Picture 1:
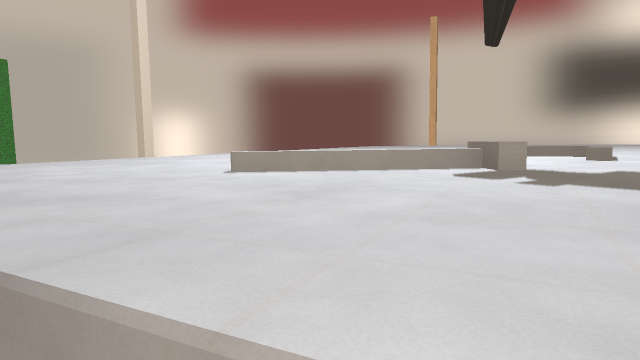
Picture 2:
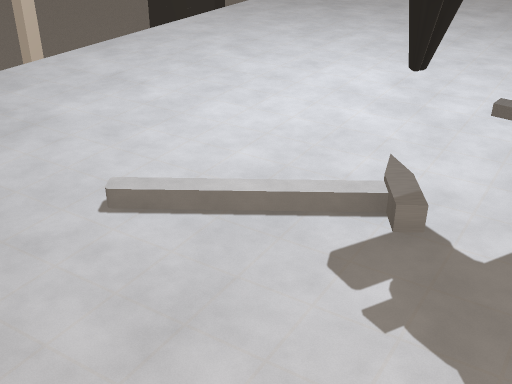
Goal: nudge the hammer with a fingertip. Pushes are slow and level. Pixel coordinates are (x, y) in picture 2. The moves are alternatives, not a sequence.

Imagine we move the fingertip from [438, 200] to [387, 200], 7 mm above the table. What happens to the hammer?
It slides along with almost no turn.

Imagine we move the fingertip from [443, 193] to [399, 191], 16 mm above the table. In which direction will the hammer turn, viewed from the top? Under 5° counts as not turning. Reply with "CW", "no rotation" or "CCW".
no rotation

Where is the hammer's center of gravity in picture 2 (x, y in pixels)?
[379, 195]

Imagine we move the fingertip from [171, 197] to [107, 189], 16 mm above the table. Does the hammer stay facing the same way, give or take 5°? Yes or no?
Yes

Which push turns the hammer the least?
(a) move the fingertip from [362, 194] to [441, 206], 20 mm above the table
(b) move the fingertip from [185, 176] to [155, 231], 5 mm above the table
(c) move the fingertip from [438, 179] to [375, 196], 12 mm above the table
(c)

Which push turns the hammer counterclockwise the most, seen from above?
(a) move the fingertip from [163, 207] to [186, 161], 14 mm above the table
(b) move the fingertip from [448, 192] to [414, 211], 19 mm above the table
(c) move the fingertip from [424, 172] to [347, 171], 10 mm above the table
(c)
